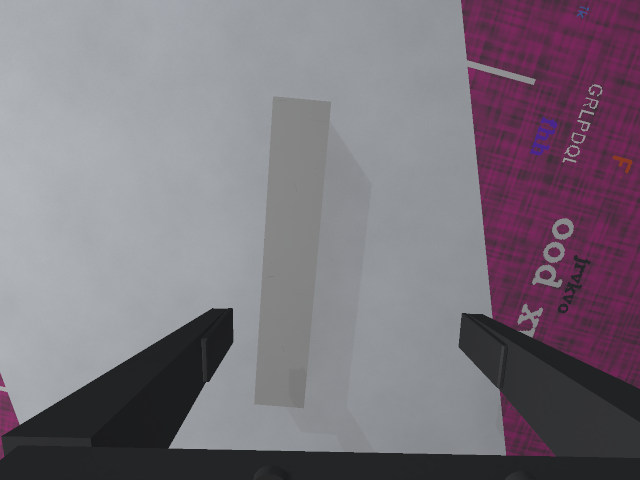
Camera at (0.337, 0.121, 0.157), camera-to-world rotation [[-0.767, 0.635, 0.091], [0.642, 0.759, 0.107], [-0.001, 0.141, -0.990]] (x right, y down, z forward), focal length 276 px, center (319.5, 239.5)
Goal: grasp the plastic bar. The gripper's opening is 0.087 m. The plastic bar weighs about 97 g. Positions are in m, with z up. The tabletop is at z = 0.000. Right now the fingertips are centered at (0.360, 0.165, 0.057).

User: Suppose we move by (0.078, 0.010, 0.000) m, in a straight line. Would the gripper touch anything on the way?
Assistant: No.

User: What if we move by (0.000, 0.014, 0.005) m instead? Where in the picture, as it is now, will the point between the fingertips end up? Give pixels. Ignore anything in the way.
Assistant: (372, 361)

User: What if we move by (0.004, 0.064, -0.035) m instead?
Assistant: (410, 388)

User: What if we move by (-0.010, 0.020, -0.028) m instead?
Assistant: (382, 319)

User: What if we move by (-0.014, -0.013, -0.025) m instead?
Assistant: (346, 264)

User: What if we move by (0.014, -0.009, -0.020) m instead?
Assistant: (306, 312)
